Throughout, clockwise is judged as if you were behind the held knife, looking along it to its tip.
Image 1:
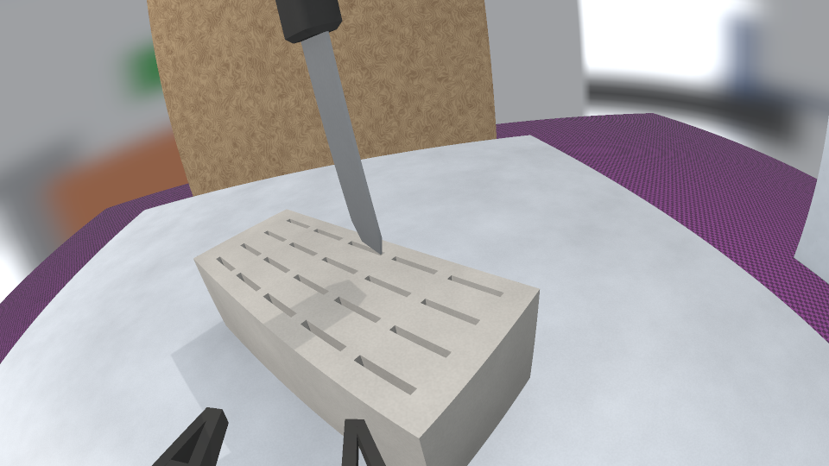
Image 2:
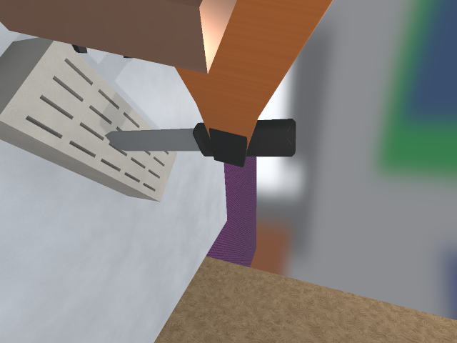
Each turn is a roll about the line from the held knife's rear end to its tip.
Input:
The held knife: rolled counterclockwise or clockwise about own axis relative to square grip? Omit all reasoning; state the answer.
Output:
clockwise
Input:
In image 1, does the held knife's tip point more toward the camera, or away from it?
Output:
away
